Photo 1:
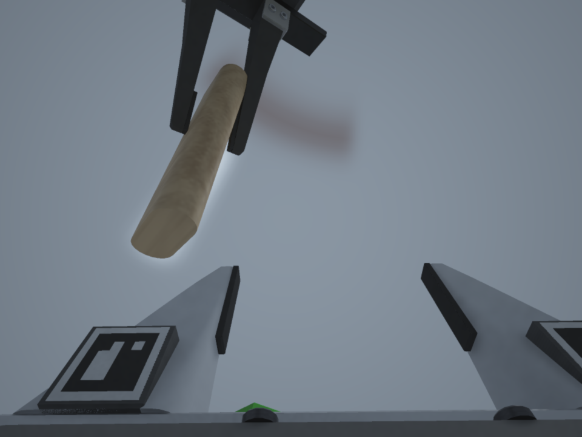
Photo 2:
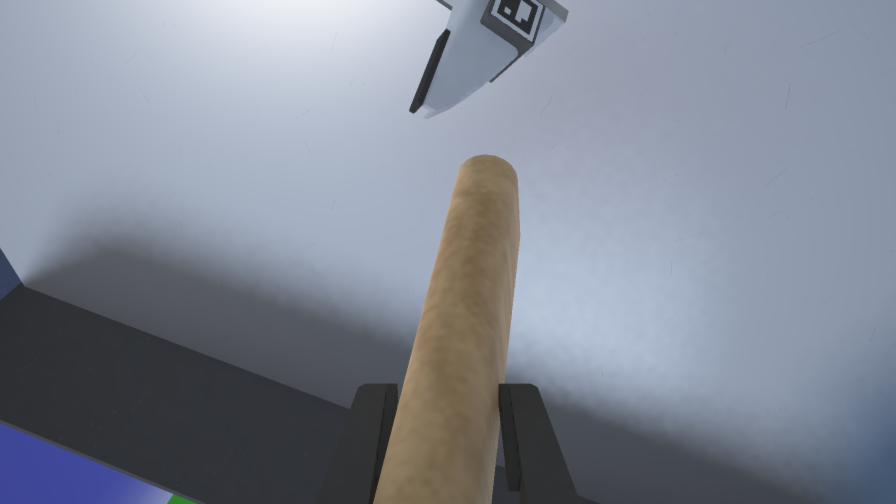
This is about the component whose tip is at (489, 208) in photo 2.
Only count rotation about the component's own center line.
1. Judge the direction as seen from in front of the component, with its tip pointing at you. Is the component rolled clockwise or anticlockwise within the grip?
clockwise
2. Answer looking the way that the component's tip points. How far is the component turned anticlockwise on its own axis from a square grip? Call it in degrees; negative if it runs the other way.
7
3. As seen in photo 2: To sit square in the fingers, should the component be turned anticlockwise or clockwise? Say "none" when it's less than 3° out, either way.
clockwise
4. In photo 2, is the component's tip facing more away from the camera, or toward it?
away
